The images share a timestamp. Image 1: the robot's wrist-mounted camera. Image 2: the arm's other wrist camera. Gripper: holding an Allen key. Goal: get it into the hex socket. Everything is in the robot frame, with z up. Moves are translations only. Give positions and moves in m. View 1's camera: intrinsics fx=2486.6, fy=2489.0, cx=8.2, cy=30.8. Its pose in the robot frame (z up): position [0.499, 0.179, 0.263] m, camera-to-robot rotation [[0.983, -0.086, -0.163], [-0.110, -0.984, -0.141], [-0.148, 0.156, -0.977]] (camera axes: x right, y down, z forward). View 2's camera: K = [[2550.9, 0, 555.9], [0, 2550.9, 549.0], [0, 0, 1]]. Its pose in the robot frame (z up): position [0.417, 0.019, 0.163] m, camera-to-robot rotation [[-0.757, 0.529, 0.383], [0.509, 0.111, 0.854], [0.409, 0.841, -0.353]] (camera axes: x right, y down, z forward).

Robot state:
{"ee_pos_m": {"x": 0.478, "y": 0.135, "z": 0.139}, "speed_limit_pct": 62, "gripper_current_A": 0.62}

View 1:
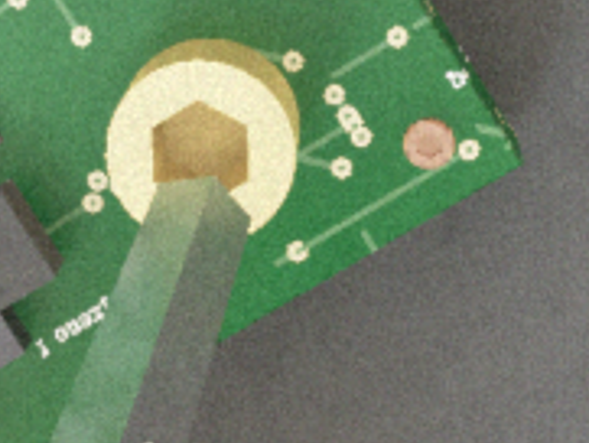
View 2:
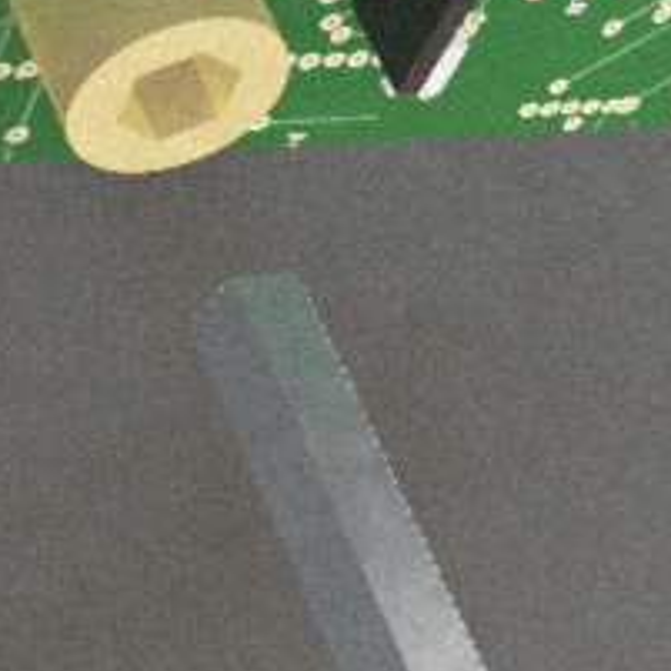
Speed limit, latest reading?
62%
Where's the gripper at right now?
{"x": 0.478, "y": 0.135, "z": 0.139}
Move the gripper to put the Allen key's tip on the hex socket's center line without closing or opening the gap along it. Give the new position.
{"x": 0.477, "y": 0.137, "z": 0.139}
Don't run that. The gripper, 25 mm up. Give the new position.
{"x": 0.478, "y": 0.135, "z": 0.164}
